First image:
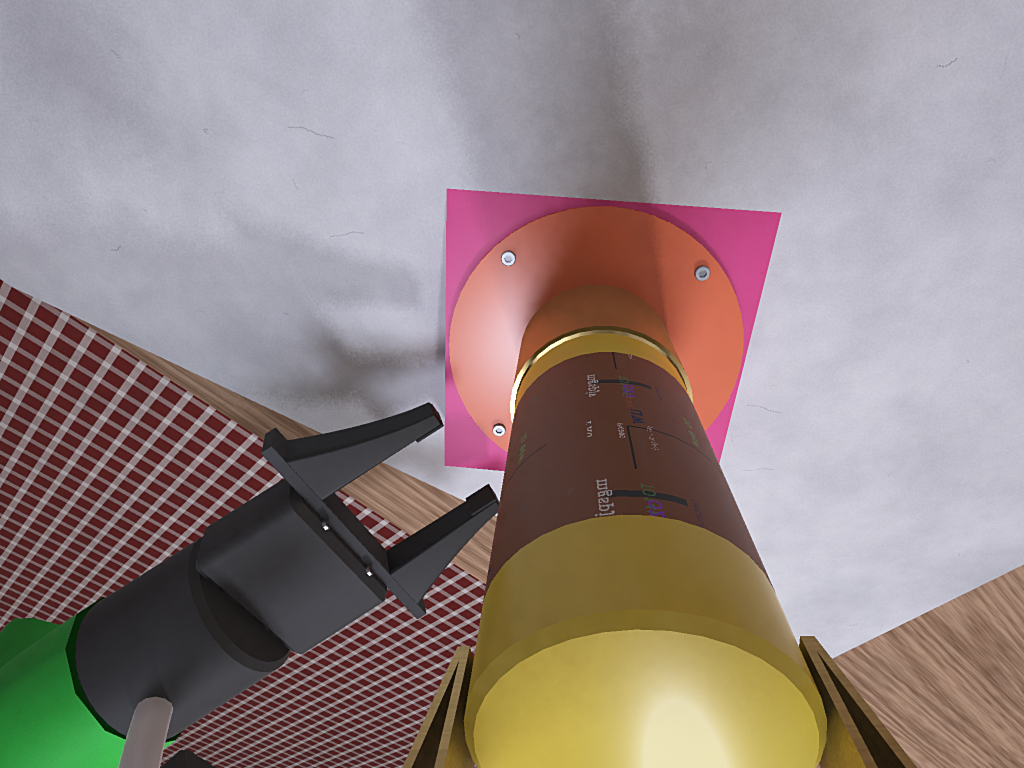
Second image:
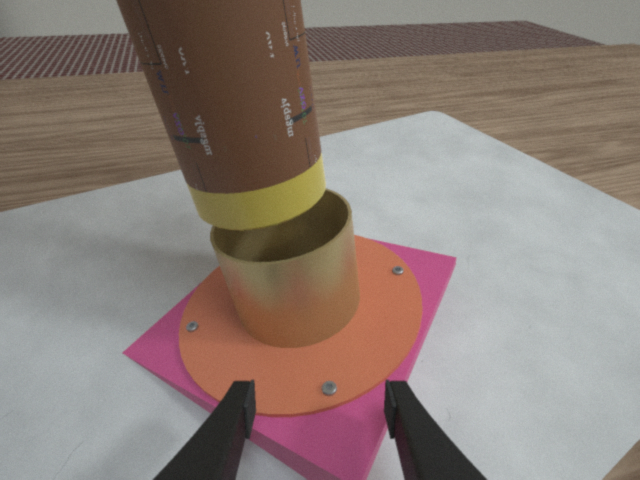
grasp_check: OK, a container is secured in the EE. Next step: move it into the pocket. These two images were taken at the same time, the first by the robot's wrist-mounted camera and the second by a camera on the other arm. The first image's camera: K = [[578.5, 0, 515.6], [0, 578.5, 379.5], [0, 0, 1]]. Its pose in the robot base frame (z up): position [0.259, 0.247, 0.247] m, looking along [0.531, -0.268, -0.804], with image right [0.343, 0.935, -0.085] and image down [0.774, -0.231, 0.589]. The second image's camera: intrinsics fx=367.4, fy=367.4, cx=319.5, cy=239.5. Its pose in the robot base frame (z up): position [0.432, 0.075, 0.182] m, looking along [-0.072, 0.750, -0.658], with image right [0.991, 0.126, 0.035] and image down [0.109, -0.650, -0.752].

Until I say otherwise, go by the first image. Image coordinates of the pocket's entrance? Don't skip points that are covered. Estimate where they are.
[600, 411]
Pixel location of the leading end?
[600, 411]
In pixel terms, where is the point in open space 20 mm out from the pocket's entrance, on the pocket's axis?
[603, 437]
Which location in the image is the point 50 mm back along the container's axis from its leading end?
[610, 493]
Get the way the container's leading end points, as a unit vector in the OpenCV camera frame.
[0.08, -0.42, 0.90]
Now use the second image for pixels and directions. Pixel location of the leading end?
[262, 195]
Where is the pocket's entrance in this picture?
[280, 218]
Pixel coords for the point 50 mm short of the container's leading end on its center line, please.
[234, 86]
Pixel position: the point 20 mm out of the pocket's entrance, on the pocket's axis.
[272, 182]
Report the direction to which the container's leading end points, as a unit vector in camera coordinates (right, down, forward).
[0.13, 0.81, 0.58]
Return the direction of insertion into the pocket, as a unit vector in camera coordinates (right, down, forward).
[0.13, 0.81, 0.58]
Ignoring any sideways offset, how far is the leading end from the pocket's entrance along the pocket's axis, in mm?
12.7 mm
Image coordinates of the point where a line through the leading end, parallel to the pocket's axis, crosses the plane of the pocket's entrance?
[268, 218]
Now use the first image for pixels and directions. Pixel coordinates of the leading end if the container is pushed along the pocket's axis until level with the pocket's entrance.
[598, 395]
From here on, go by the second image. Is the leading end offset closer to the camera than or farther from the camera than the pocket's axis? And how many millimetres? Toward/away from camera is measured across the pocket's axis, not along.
Farther, 3.3 mm
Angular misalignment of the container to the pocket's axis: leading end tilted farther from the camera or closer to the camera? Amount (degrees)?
0°
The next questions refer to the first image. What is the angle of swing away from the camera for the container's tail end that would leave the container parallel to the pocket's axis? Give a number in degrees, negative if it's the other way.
0
